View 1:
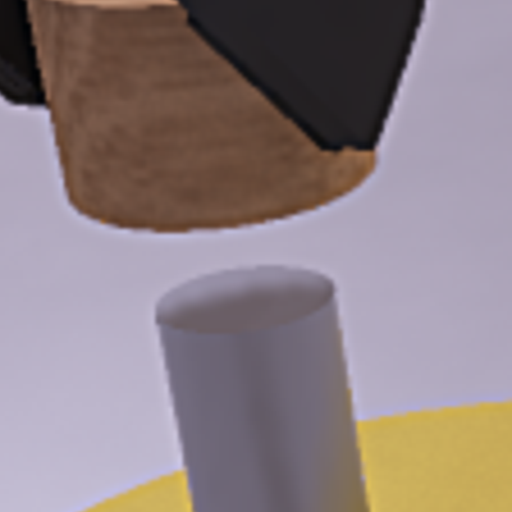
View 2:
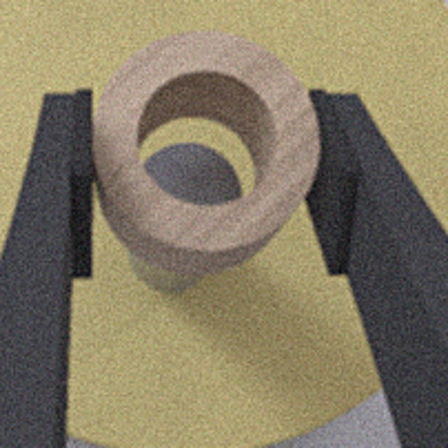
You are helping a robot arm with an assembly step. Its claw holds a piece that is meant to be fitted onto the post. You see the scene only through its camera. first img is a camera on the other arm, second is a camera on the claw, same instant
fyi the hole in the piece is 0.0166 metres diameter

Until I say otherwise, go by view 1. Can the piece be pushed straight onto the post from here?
Yes. It's lined up and straight, so push it straight on.
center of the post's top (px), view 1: (245, 298)
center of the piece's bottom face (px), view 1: (223, 177)
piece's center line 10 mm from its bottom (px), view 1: (203, 62)
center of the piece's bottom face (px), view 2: (194, 176)
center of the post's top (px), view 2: (188, 195)
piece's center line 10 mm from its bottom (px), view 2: (200, 156)
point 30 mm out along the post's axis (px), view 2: (206, 135)
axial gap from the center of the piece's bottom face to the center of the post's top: 11 mm
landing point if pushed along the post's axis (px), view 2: (188, 195)
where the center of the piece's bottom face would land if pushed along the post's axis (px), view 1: (244, 299)
